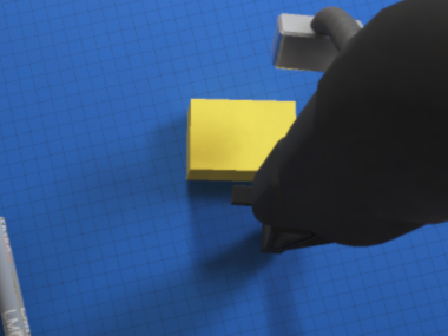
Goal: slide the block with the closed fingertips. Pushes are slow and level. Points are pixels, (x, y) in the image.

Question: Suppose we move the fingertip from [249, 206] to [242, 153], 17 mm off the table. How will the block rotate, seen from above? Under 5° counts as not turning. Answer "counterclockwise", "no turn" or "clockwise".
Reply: no turn
